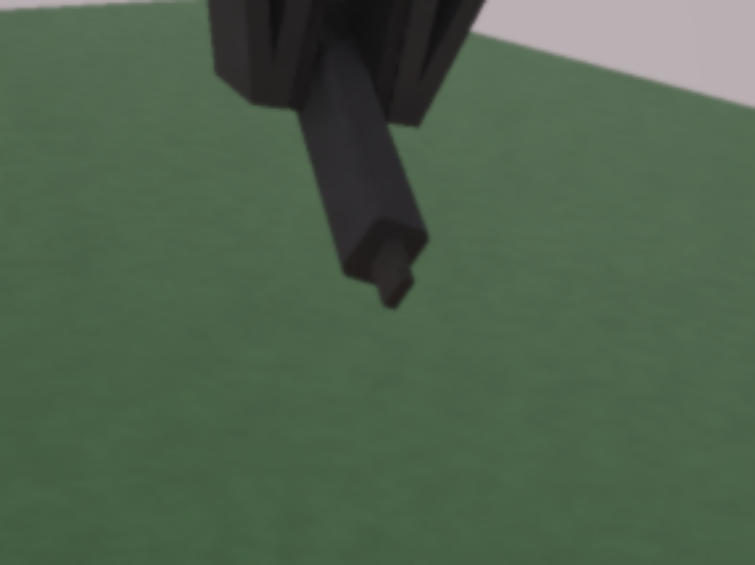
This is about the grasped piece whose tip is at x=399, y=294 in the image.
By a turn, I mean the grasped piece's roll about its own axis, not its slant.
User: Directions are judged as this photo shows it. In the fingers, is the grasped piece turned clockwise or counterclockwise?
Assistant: clockwise
